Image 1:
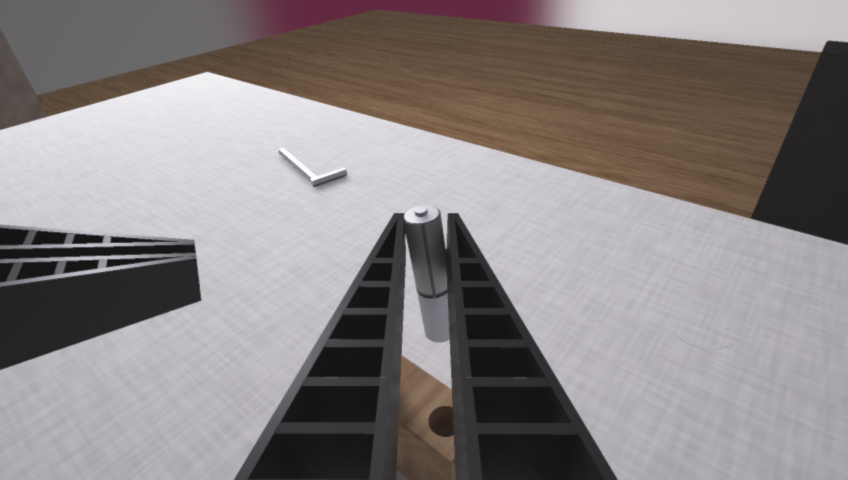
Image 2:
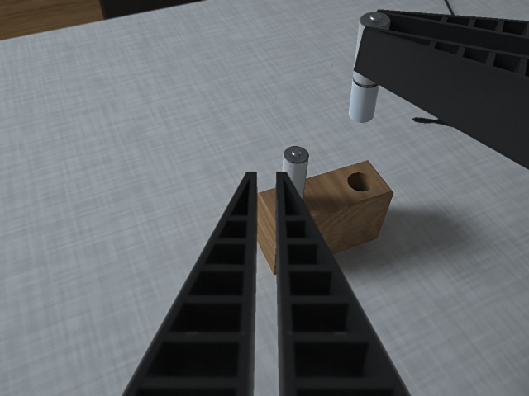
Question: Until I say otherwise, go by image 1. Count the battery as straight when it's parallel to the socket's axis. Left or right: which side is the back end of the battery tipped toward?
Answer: Left
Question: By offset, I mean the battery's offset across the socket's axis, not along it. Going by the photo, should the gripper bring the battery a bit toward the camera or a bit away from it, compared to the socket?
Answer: A bit toward the camera, 6.9 mm.
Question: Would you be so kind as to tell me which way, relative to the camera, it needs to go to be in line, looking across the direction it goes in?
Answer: Toward the camera
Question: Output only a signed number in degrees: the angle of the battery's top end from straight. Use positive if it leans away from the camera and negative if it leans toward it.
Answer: 3
